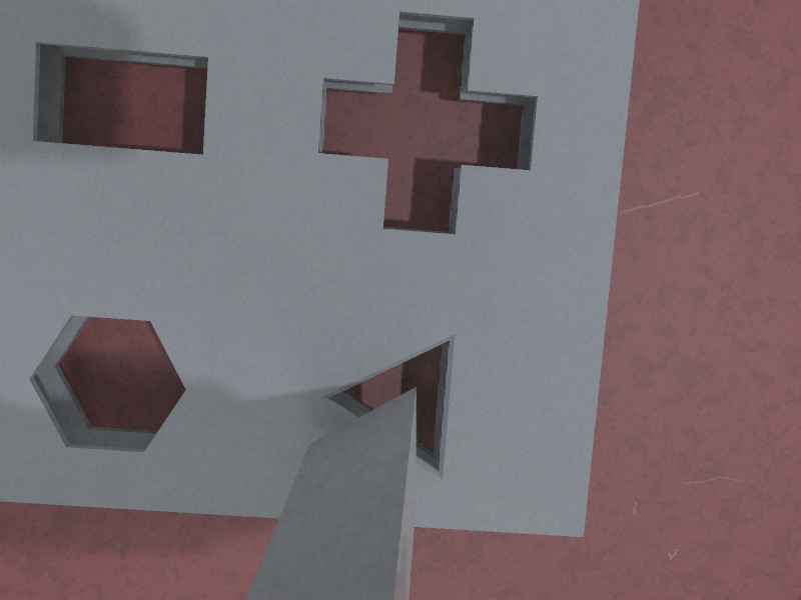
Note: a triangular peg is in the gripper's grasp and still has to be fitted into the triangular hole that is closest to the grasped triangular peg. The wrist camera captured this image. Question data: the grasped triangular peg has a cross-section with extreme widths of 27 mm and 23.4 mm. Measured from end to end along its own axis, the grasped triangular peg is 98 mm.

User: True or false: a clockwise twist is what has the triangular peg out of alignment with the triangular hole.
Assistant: False
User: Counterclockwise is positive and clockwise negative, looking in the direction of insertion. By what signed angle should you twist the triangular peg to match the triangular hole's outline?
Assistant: -4.5°
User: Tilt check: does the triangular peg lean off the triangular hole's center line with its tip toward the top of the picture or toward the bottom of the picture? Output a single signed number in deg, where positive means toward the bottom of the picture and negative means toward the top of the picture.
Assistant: -6.6
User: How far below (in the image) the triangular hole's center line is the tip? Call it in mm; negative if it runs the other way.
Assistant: 7
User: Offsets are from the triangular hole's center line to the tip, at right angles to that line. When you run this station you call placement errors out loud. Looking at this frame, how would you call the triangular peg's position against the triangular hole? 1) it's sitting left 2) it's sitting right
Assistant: 1
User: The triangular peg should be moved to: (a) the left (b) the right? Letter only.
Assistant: b
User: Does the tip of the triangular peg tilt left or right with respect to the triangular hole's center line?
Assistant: Right
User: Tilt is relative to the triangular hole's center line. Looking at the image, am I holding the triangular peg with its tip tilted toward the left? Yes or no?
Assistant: No
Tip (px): [380, 445]
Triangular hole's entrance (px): [405, 404]
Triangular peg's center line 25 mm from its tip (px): [370, 496]
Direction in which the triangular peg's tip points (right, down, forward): [0.05, -0.22, 0.97]
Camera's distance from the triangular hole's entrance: 19.6 cm
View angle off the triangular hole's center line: 13.4°
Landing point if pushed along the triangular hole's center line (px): [379, 436]
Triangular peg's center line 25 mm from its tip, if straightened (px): [382, 481]
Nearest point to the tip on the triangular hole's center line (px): [407, 412]
